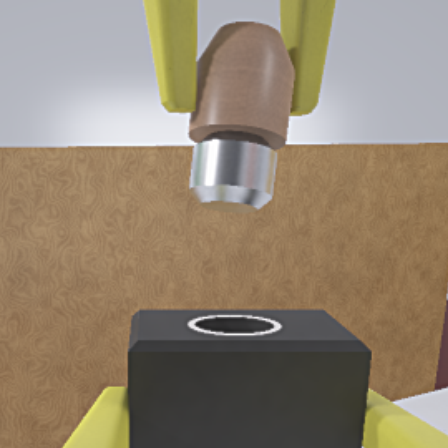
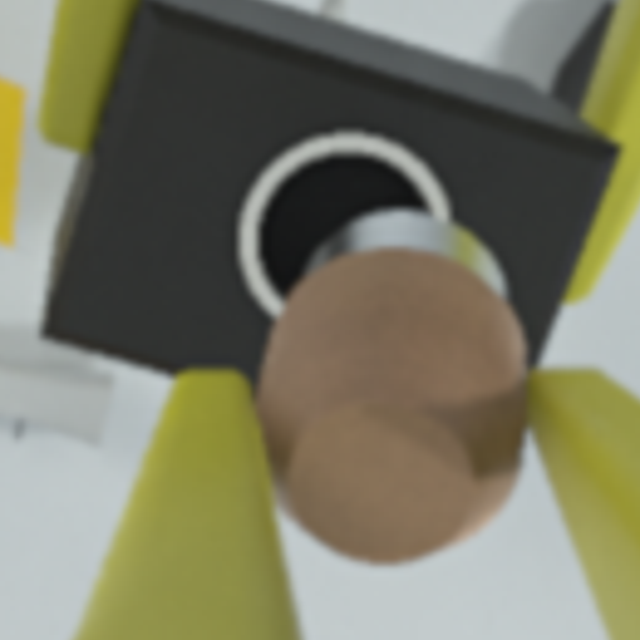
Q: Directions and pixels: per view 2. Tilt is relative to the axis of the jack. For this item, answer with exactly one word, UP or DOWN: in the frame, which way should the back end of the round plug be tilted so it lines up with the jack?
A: UP

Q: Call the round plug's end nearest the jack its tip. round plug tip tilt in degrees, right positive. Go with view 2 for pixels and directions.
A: 9.7

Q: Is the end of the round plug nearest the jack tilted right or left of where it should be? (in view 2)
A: right

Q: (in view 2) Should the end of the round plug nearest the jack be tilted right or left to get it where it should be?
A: left

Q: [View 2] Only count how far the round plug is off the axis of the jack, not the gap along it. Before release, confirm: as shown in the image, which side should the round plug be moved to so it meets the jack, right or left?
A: Left
